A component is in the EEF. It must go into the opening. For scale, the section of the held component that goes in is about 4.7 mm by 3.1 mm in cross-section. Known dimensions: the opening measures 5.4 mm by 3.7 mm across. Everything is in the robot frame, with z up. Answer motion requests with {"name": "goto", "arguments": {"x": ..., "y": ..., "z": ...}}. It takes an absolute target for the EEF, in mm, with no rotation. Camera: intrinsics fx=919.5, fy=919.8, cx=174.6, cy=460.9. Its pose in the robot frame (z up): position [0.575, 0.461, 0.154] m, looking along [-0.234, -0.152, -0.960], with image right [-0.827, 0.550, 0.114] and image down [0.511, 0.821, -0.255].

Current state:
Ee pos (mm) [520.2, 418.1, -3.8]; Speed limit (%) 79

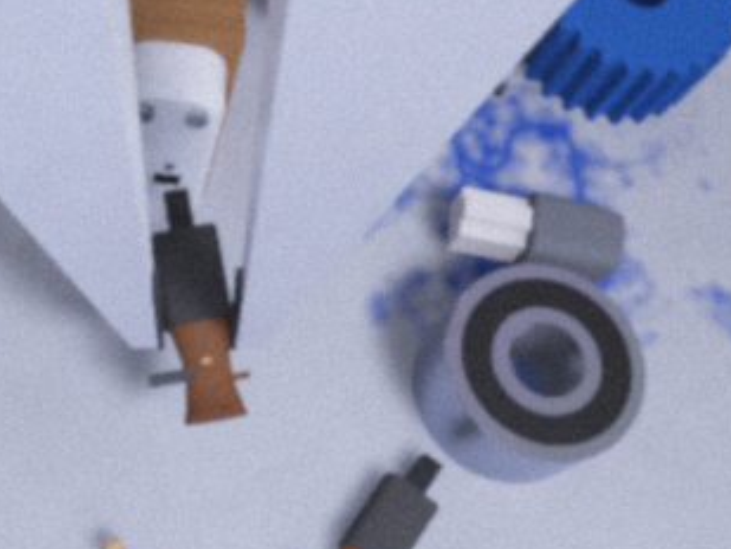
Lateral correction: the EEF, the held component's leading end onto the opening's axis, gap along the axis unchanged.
{"name": "goto", "arguments": {"x": 521.2, "y": 417.4, "z": -10.4}}

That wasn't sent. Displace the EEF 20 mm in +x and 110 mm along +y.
{"name": "goto", "arguments": {"x": 540.2, "y": 528.1, "z": -3.8}}
